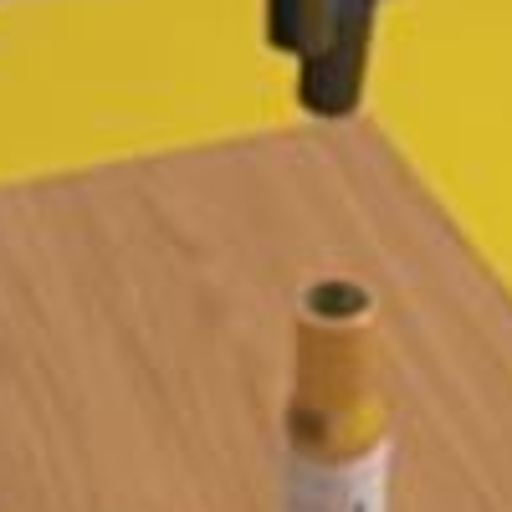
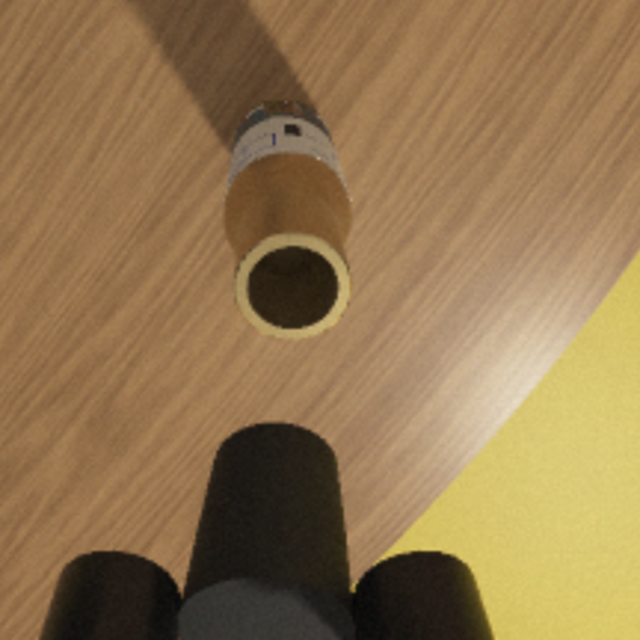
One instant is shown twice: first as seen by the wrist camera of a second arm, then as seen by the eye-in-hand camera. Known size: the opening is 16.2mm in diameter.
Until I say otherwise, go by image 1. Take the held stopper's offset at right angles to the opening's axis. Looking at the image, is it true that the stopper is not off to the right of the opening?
Yes
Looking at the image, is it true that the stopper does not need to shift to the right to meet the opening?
No
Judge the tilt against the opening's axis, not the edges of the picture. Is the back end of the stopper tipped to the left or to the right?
right
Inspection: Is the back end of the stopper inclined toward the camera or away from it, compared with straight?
The back end is inclined 6° toward the camera.
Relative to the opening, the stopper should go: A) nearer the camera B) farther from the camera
B
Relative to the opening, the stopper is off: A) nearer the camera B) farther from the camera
A
